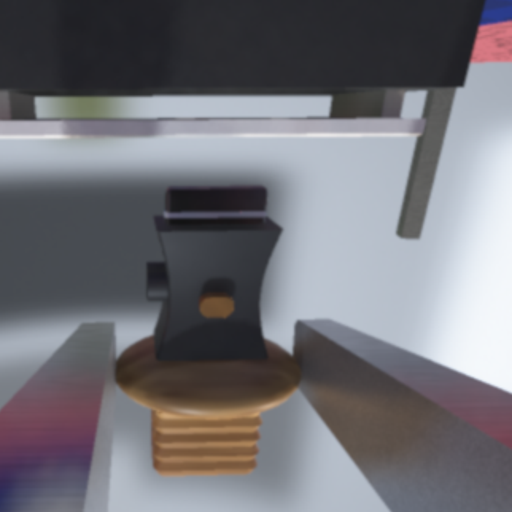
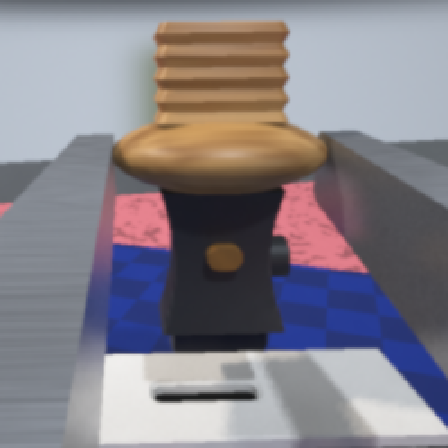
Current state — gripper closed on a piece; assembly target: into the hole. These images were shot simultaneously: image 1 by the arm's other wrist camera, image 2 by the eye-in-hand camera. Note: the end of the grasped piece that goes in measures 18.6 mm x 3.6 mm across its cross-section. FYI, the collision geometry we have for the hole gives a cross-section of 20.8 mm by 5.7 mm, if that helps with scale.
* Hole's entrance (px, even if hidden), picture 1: [232, 133]
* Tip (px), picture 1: [216, 187]
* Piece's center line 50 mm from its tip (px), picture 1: [203, 412]
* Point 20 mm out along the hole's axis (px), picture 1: [224, 243]
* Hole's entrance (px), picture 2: [205, 389]
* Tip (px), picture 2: [218, 347]
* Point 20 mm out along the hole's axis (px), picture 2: [205, 292]
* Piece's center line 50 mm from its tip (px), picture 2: [217, 91]
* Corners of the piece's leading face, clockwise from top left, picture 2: [172, 344], [261, 342], [266, 351], [173, 353]
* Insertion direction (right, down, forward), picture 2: [0.01, 1.00, 0.09]
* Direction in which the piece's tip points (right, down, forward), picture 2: [0.02, 1.00, 0.09]
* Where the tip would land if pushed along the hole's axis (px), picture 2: [218, 392]
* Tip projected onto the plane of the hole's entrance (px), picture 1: [219, 133]
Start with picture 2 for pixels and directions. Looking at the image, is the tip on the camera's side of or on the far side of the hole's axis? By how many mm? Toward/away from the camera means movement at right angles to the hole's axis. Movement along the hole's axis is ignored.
Camera's side, 0.5 mm
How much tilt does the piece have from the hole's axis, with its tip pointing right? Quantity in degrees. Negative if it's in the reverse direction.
0
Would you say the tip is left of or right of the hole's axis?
Right
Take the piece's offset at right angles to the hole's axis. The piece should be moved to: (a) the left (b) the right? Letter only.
a
